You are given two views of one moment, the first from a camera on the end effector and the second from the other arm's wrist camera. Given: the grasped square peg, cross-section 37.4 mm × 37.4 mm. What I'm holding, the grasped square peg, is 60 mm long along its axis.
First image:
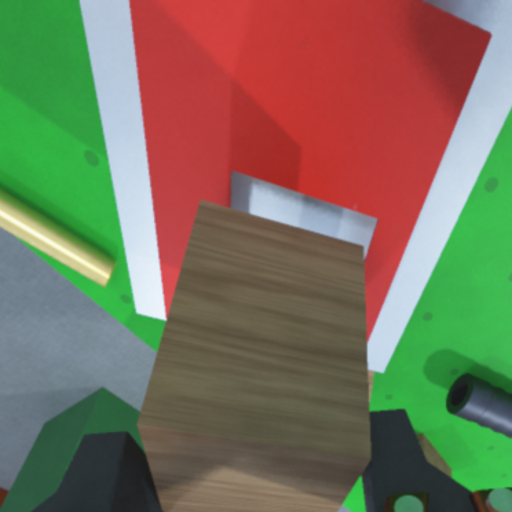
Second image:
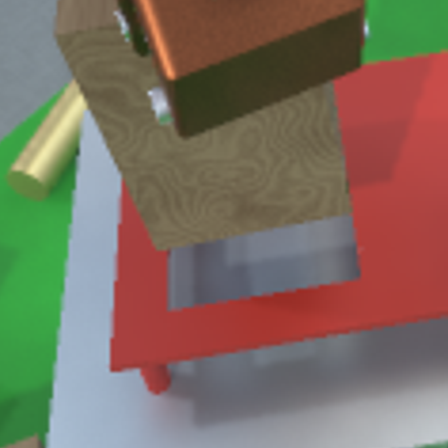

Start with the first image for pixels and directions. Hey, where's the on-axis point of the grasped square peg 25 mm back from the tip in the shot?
[268, 363]
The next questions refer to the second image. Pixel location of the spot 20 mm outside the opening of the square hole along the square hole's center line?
[244, 151]
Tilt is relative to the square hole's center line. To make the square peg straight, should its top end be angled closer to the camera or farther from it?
It should be angled farther from the camera.
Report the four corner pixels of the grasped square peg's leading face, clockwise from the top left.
[159, 98], [330, 65], [353, 213], [157, 251]
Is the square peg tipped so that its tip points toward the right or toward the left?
Its tip points toward the right.
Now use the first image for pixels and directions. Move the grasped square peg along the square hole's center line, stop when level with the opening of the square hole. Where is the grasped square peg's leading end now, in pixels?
[281, 261]
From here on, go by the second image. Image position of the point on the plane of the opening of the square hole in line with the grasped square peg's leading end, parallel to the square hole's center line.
[260, 198]
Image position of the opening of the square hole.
[259, 214]
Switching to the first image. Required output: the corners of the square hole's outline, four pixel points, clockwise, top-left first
[230, 169], [379, 219], [340, 336], [226, 306]
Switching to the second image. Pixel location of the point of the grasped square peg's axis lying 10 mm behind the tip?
[239, 121]
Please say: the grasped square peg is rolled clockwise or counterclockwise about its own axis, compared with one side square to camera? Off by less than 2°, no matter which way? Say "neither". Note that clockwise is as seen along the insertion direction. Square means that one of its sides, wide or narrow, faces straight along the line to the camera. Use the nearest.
Clockwise
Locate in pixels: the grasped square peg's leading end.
[250, 152]
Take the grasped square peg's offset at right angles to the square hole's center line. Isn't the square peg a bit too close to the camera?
No
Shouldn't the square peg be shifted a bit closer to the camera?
Yes
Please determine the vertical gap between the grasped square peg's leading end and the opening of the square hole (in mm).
15
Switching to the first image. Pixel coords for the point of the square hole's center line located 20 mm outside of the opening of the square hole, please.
[288, 310]
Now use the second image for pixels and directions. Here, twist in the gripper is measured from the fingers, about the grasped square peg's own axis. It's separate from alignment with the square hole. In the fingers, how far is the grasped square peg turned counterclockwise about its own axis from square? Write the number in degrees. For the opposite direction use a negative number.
-16.9
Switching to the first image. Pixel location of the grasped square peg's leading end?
[275, 293]
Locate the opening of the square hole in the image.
[295, 267]
